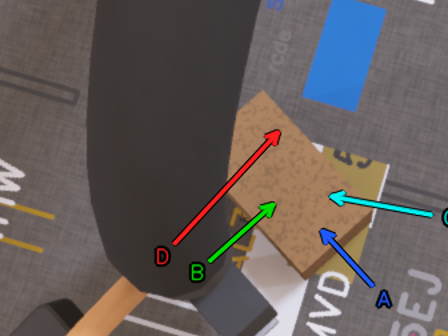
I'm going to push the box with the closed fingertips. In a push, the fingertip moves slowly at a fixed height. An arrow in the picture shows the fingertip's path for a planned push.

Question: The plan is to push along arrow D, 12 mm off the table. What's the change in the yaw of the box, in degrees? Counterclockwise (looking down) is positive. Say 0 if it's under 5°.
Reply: -44
